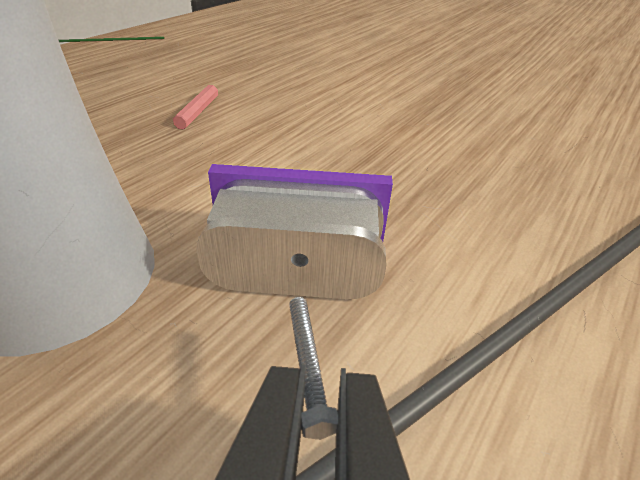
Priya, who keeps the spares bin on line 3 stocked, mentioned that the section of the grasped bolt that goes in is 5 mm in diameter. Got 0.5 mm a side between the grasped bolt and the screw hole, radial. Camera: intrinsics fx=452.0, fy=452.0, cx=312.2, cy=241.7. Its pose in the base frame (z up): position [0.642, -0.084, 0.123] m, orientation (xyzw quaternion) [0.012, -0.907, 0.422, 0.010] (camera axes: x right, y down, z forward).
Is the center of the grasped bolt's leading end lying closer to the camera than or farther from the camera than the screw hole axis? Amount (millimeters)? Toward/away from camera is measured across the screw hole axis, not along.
Closer, 9.4 mm
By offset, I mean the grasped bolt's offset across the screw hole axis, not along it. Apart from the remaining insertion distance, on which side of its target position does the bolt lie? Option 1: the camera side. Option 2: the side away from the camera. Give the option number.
1
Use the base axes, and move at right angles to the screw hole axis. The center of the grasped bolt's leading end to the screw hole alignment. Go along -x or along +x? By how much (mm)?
+x, 2.1 mm
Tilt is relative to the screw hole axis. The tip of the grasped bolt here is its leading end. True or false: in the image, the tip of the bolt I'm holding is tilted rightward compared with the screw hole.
False
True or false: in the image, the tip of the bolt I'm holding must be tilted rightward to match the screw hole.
True
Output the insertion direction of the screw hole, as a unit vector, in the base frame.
[-0.07, -1.00, 0.00]
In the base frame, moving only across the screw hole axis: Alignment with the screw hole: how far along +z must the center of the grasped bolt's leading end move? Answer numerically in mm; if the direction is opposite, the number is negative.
-9.2
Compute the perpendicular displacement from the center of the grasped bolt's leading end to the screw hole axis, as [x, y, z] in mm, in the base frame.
[2.1, -0.1, -9.2]
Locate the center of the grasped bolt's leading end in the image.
(297,302)
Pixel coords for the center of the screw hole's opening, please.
(299,260)
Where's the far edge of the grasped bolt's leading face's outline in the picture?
(296,308)
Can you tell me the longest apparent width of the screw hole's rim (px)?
18 px
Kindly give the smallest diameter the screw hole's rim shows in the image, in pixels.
13 px
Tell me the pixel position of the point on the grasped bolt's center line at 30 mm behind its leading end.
(315,401)
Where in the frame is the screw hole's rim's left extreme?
(291,258)
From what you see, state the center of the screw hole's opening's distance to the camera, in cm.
15.1 cm
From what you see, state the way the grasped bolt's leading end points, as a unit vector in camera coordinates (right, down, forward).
[-0.16, -0.64, 0.75]
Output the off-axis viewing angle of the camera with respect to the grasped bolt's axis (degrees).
49 degrees
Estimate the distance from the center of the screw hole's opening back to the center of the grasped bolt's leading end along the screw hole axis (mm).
27.2 mm
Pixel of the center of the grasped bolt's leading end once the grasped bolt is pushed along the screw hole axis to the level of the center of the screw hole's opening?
(306,239)
